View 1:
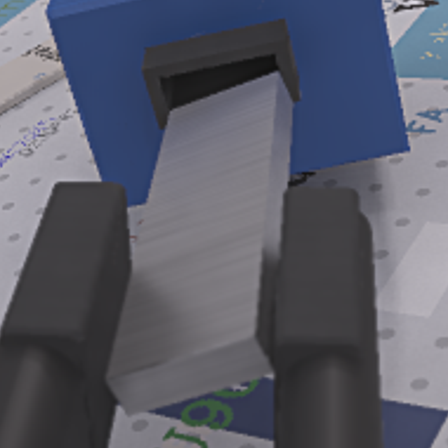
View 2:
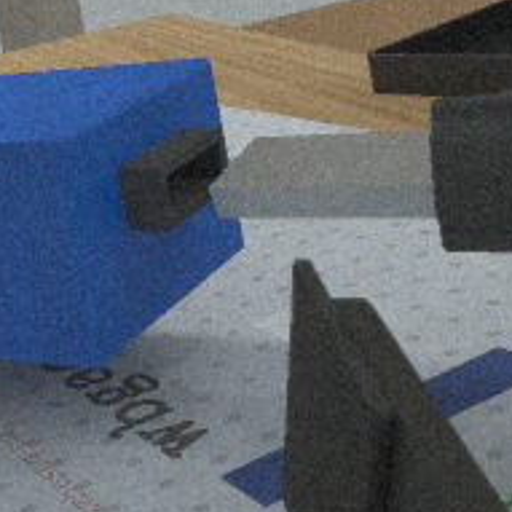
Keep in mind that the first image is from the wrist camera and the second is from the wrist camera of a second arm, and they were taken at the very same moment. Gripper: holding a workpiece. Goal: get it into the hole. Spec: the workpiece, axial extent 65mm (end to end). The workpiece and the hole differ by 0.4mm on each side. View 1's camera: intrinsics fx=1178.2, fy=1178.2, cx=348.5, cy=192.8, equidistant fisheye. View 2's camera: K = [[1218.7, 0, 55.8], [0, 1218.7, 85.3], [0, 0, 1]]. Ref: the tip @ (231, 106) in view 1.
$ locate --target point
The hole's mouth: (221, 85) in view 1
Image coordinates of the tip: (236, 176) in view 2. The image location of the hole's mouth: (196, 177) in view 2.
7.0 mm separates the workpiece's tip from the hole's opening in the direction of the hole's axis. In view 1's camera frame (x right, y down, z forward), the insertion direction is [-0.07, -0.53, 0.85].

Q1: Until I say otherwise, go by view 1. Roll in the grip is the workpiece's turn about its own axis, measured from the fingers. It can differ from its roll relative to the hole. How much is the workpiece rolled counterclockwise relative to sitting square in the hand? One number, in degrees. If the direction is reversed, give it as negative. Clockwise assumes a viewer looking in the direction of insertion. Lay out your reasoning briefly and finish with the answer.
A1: Across its tip, its midline runs from (178, 125) to (285, 86)
Square in the fingers, that would run from (173, 105) to (290, 107)
So it's rolled about 23° counterclockwise
Answer: 23

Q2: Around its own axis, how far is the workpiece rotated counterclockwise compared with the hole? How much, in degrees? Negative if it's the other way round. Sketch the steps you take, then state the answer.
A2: Across its tip, its midline runs from (178, 125) to (285, 86)
Matched to the hole, that would run from (175, 116) to (289, 96)
So it's rolled about 10° counterclockwise
Answer: 10

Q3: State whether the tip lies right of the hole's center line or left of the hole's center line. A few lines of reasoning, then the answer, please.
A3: Tip at (231, 106), hole at (221, 85)
Gap along the axis ≈ 7.0 mm
Pushed straight in, it lands at (232, 86)
Its miss has a component of 11.1 px right
Scale that way ≈ 6.17 px/mm
Offset = 11.1 / 6.17 = 1.8 mm
Answer: Right

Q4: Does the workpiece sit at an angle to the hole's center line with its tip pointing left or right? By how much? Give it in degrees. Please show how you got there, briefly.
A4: Tip at (231, 106)
50 mm back along its center line: (201, 294)
If it were straight, that would be at (224, 298)
The difference has a component of 22.8 px left
At about 8.28 px/mm, that's 22.8 / 8.28 = 2.8 mm
Its tail end leans asin(2.8 / 50) = 3° that way, so its tip points right
Answer: Right, 3°
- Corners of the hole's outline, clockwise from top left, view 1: (158, 79), (275, 54), (283, 91), (169, 115)
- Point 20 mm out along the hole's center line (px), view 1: (217, 146)
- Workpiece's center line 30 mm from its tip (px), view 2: (399, 173)
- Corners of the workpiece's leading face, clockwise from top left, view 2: (255, 137), (264, 166), (217, 218), (207, 187)
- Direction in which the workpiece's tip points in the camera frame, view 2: [-0.77, 0.07, 0.64]
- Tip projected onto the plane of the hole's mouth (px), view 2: (202, 177)

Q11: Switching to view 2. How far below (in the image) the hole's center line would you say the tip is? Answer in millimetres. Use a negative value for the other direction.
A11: 0.0
